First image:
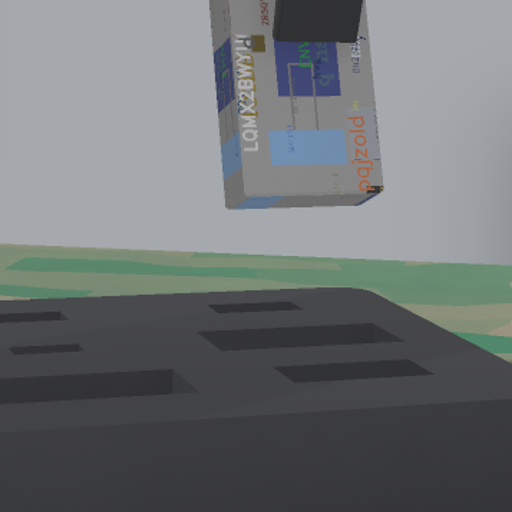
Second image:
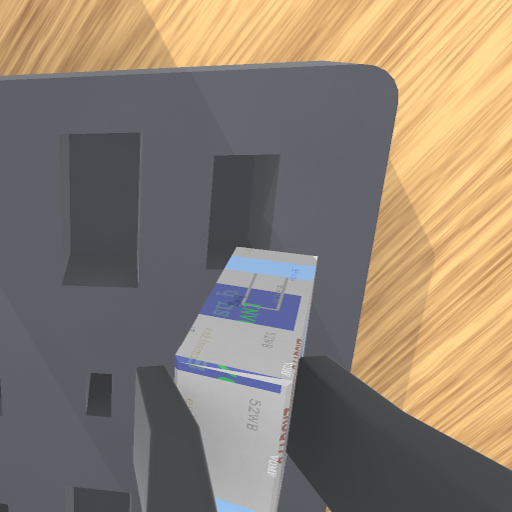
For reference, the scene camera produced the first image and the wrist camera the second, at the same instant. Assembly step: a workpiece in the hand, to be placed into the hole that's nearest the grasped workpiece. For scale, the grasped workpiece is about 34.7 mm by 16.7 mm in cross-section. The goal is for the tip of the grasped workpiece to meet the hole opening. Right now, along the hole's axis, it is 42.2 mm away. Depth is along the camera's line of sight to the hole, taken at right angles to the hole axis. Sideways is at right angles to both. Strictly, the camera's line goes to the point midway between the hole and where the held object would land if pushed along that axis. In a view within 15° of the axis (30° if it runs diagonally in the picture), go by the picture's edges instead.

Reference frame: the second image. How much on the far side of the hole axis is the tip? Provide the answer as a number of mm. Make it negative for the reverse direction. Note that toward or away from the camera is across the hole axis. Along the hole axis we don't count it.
11.5

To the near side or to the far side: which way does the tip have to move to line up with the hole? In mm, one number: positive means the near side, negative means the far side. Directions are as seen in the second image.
11.5

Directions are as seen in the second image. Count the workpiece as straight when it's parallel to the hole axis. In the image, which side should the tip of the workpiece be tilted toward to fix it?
Left
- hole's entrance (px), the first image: [353, 370]
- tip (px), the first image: [304, 201]
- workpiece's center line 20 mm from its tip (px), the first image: [297, 120]
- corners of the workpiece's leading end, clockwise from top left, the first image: [229, 209], [246, 197], [380, 193], [359, 205]
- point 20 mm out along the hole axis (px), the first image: [355, 290]
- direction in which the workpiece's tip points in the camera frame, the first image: [0.10, 0.97, -0.20]
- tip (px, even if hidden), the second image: [268, 318]
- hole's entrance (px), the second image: [241, 214]
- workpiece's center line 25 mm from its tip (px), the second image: [251, 369]
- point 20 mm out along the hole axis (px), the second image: [255, 235]
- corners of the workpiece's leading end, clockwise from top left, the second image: [240, 248], [314, 257], [295, 386], [228, 370]
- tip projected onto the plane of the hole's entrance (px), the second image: [237, 256]
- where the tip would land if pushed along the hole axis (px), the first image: [300, 373]

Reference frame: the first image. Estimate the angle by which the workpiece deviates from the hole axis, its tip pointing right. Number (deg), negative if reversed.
7

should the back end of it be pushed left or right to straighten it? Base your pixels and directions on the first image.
right
